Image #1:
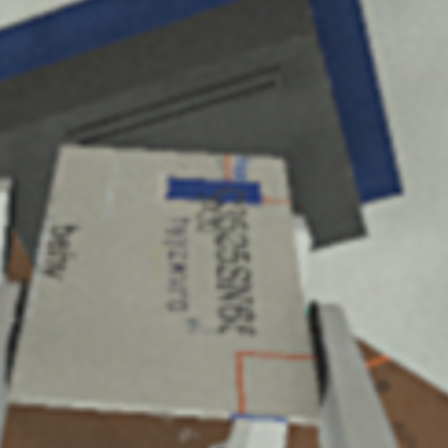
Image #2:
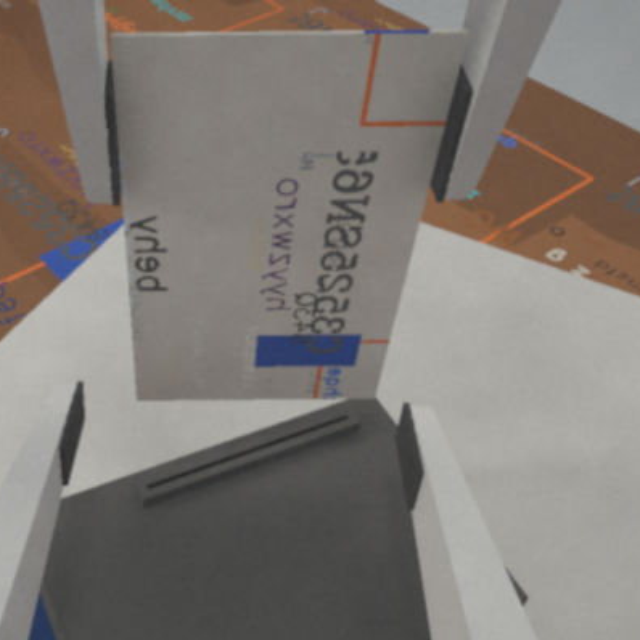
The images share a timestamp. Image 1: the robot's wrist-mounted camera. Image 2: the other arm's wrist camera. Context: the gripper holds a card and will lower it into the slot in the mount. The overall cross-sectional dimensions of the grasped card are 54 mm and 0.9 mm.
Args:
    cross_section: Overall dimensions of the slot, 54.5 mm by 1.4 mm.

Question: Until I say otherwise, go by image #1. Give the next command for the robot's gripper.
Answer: Turn the card 23 deg counterclockwise, as seen from its tail end. Then push it straight in.
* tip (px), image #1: (171, 153)
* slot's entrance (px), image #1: (172, 114)
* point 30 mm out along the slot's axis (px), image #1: (170, 175)
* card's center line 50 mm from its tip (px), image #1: (167, 281)
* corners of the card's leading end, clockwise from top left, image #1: (67, 145), (277, 158), (276, 161), (67, 149)
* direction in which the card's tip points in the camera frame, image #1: [0.08, -0.61, 0.78]
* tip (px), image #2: (255, 398)
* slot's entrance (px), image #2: (250, 450)
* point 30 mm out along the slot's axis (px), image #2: (258, 368)
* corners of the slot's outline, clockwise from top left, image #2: (149, 483), (343, 415), (345, 419), (151, 488)
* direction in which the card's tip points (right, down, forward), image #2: [0.01, 0.66, 0.75]
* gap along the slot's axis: 19.8 mm
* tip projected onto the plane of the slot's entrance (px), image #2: (250, 450)
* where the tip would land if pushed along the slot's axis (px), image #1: (172, 114)
